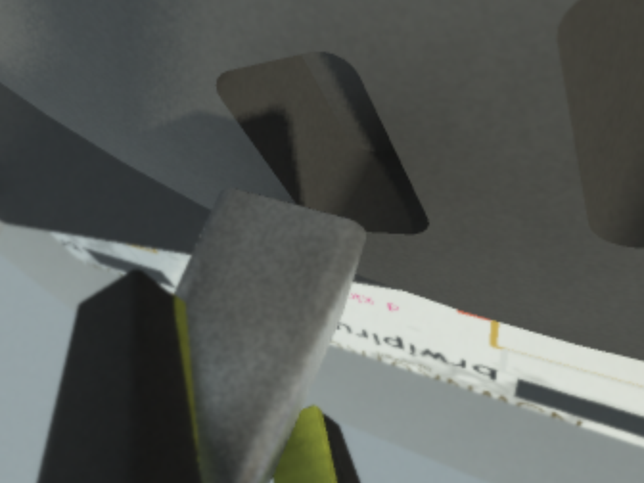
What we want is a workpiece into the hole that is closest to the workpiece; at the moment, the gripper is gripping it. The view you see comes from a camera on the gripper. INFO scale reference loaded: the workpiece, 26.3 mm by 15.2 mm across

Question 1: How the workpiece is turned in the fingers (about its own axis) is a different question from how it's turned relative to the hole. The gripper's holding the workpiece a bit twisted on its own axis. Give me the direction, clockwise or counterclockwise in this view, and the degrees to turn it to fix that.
Counterclockwise, 30°
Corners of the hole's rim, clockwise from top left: [204, 76], [344, 44], [436, 236], [313, 228]
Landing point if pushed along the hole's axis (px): [338, 170]

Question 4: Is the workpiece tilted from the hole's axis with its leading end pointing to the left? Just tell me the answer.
Yes

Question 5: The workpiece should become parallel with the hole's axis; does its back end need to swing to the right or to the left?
Left

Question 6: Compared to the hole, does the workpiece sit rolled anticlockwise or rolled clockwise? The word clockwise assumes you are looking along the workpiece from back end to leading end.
Clockwise

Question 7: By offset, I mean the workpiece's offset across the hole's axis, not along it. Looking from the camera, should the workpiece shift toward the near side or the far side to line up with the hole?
Near side

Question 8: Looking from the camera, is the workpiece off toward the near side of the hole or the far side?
Far side
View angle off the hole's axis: 59 deg
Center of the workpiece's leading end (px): [288, 261]
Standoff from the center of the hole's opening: 12.6 mm

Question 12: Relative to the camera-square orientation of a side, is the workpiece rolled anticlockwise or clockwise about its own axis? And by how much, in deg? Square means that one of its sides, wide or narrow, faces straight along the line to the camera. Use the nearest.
Anticlockwise, 9 deg
